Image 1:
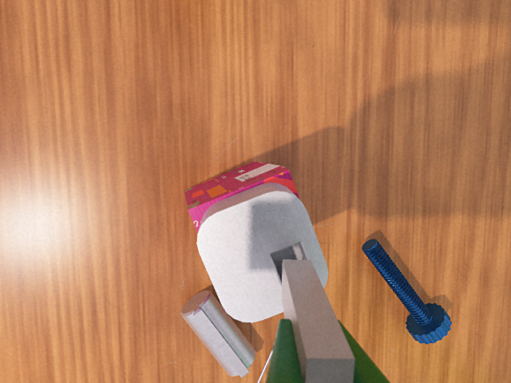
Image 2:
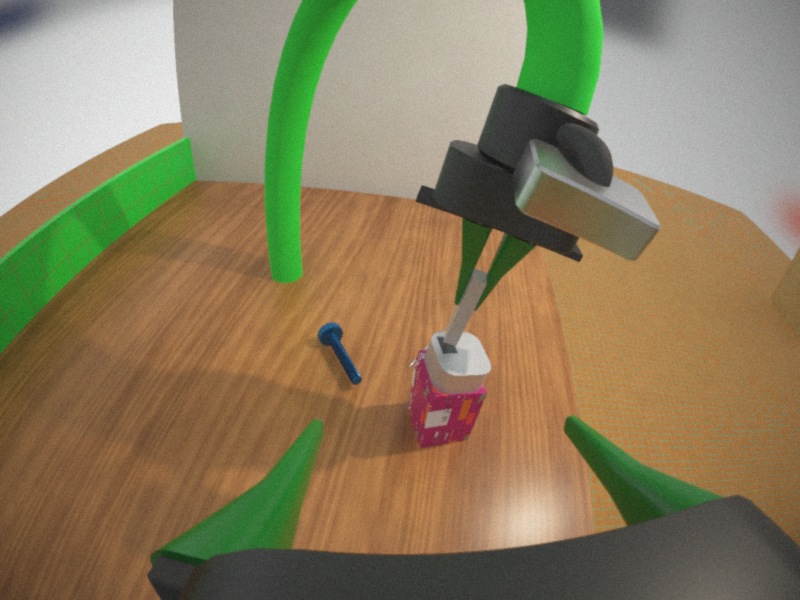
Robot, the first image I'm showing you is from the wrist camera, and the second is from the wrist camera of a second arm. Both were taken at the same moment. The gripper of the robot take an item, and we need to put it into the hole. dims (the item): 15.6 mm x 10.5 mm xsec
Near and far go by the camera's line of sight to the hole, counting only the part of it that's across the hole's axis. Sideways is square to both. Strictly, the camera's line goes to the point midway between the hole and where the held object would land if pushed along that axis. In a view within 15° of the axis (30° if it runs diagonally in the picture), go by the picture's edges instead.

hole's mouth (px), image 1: (293, 269)
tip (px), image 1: (295, 279)
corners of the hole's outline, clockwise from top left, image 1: (270, 255), (300, 242), (316, 283), (286, 295)
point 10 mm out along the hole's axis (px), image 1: (298, 279)
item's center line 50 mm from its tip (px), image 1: (320, 361)
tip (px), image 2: (450, 337)
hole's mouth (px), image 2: (447, 345)
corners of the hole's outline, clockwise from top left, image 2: (437, 337), (451, 337), (458, 352), (443, 353)
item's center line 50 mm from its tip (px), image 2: (474, 287)
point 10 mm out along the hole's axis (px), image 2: (451, 336)
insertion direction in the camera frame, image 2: [-0.21, 0.77, 0.60]
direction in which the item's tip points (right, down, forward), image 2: [-0.26, 0.77, 0.59]
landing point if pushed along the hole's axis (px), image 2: (447, 344)
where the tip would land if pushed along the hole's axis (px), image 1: (292, 272)

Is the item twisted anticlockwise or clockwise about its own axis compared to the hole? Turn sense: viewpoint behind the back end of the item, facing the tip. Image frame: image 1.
clockwise

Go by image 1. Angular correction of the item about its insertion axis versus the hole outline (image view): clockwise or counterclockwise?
counterclockwise

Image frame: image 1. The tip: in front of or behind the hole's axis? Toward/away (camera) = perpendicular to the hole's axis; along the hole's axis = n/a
behind

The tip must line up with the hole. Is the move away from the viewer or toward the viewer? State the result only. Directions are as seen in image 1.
toward

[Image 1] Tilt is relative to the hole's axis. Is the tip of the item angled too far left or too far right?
Too far right

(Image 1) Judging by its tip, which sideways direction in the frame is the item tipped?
Right
